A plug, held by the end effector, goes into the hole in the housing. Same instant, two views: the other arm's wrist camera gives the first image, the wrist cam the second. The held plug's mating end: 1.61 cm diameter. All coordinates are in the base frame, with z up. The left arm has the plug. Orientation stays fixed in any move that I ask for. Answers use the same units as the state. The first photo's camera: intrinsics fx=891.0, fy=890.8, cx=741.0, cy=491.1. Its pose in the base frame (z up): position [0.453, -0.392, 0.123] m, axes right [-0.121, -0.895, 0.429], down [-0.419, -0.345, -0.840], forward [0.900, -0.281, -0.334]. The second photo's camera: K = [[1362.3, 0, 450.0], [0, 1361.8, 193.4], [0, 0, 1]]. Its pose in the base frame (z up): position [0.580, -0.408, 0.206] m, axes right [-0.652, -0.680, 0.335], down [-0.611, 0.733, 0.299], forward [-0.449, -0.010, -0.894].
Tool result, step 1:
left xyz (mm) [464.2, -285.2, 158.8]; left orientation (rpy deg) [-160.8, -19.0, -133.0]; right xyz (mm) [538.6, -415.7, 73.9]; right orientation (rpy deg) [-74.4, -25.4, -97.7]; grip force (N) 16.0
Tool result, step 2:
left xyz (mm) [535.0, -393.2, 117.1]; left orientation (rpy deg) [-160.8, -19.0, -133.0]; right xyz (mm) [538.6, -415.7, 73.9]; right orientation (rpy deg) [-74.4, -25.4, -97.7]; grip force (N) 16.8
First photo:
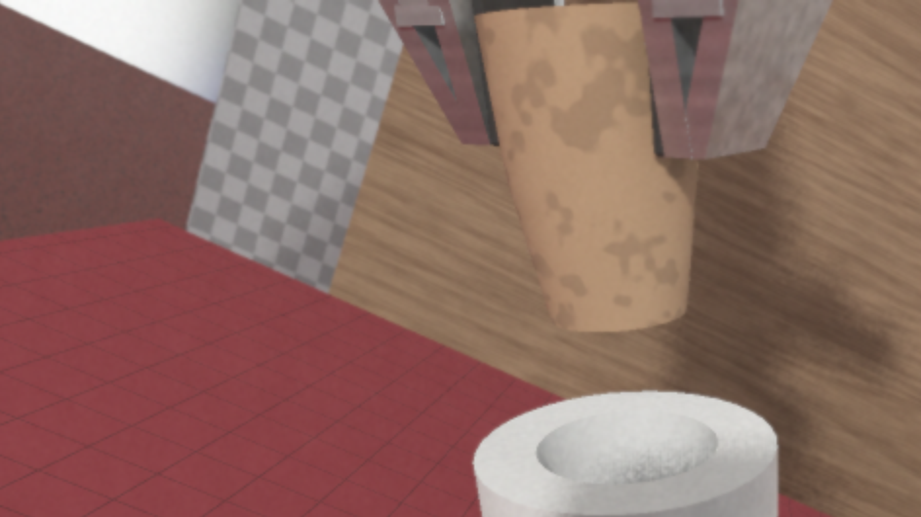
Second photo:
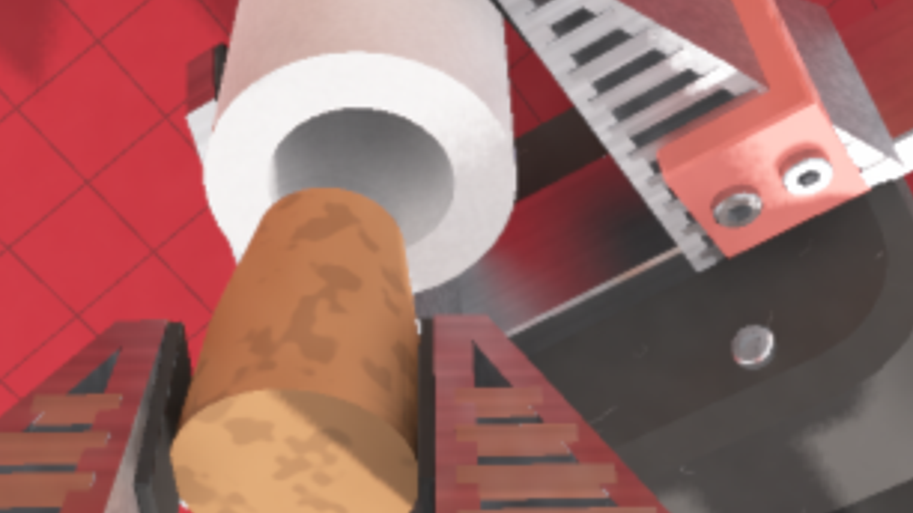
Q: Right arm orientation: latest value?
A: [-74.4, -25.4, -97.7]
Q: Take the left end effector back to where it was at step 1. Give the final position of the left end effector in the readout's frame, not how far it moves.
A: [464.2, -285.2, 158.8]
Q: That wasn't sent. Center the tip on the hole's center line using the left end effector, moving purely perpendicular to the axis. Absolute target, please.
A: [531.8, -393.1, 117.0]
